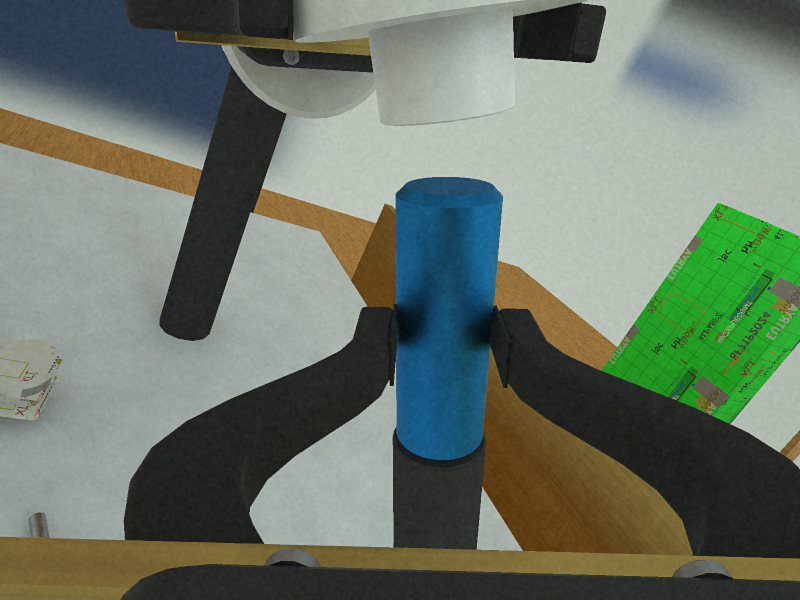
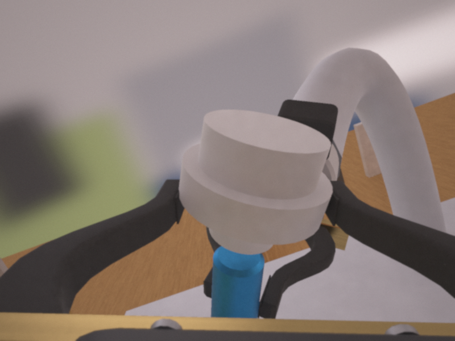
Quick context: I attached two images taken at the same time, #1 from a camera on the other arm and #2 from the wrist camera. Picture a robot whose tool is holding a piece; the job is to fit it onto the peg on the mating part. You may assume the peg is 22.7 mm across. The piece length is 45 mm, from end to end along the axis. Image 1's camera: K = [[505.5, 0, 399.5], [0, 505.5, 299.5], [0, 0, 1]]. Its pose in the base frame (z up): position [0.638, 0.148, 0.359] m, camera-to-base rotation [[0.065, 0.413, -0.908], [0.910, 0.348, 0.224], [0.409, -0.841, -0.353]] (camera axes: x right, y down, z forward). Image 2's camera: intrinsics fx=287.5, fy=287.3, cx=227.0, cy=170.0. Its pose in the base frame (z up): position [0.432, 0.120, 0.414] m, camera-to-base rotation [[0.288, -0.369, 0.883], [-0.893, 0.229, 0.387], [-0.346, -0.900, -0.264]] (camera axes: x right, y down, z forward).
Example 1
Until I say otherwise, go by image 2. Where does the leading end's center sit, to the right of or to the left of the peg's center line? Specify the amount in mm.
right, 0.3 mm
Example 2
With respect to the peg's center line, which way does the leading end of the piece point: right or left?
left
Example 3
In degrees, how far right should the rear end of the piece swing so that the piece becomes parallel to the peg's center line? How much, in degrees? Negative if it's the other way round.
-7
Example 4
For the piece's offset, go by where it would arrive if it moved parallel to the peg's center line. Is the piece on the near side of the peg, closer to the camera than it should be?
Yes
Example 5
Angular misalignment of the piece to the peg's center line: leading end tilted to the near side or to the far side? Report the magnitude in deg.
far side, 1 deg
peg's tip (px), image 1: (449, 185)
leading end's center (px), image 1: (446, 114)
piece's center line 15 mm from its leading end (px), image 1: (439, 31)
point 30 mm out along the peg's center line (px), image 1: (455, 23)
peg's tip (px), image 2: (239, 254)
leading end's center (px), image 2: (241, 231)
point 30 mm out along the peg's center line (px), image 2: (244, 194)
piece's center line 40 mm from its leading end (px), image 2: (263, 140)
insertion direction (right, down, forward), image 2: [-0.05, 0.92, 0.40]
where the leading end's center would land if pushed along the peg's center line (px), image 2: (239, 258)
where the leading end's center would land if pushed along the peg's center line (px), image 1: (443, 183)
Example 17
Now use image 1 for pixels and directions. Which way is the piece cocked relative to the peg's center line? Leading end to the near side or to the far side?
far side
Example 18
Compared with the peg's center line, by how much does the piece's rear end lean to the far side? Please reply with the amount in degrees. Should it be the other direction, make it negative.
-2
